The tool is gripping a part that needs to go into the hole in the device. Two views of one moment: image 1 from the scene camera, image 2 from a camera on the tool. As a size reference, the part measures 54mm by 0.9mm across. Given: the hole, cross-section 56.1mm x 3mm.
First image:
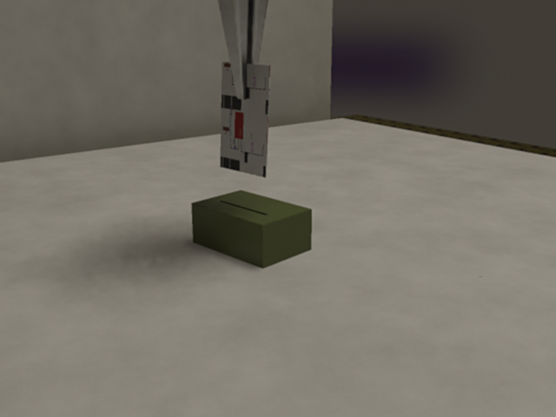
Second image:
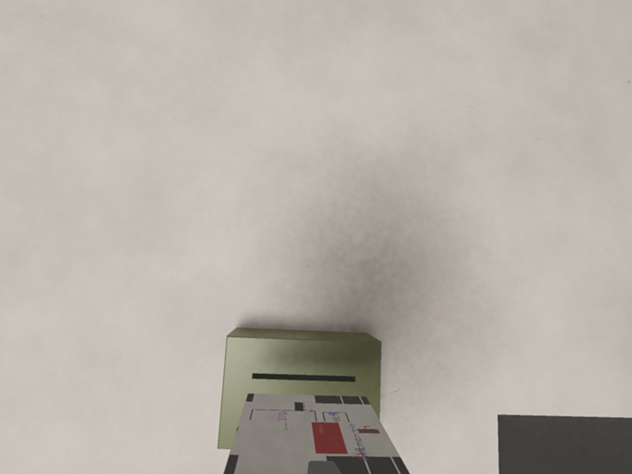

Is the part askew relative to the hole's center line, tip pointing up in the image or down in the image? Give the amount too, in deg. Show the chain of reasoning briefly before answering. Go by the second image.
Tip at (307, 395)
50 mm back along its center line: (316, 458)
If it were straight, that would be at (316, 447)
The difference has a component of 11.3 px down in the image
At about 3.45 px/mm, that's 11.3 / 3.45 = 3.3 mm
Its rear end leans asin(3.3 / 50) = 4° that way, so its tip points up in the image
Answer: up, 4 degrees
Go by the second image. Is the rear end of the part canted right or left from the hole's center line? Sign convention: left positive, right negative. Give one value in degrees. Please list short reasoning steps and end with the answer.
Tip at (307, 395)
50 mm back along its center line: (316, 458)
If it were straight, that would be at (316, 447)
The difference has a component of 0.3 px left
At about 3.2 px/mm, that's 0.3 / 3.2 = 0.1 mm
Its rear end leans asin(0.1 / 50) = 0° that way
Answer: 0
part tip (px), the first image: (242, 172)
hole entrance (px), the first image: (242, 207)
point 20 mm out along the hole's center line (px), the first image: (242, 184)
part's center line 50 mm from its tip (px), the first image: (244, 110)
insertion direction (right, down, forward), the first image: [0.00, 0.95, 0.30]
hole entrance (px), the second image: (304, 377)
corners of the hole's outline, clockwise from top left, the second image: (252, 373), (355, 376), (355, 382), (251, 378)
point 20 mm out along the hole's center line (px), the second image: (306, 388)
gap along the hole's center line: 30.1 mm
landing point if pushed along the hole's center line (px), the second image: (304, 377)
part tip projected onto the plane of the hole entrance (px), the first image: (243, 207)
